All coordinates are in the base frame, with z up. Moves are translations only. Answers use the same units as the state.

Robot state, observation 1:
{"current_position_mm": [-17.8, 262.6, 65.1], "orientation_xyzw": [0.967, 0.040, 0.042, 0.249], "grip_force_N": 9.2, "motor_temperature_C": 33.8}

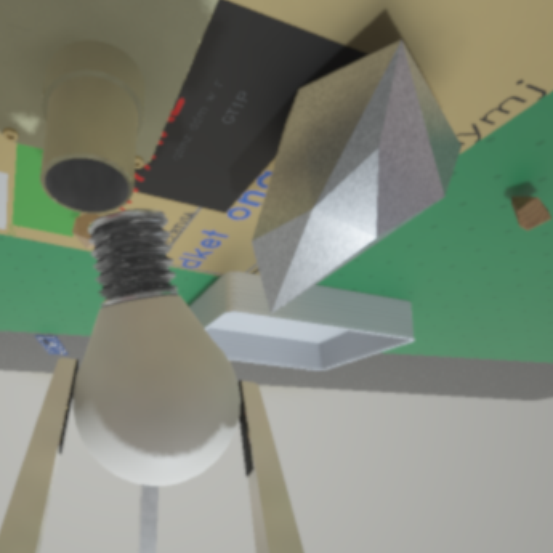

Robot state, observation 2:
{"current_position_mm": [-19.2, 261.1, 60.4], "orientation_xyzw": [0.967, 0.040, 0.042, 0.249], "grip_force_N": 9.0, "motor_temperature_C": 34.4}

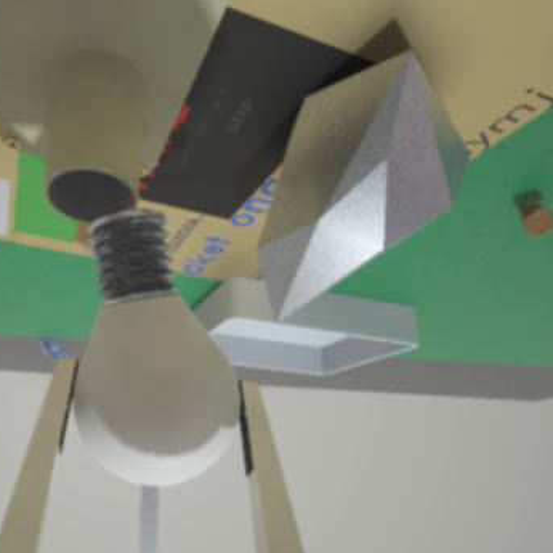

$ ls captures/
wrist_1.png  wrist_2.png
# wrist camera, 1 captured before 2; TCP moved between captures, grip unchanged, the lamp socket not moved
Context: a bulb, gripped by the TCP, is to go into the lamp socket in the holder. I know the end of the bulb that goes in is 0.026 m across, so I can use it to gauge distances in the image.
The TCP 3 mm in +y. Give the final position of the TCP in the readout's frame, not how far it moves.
[-19.2, 264.1, 60.4]
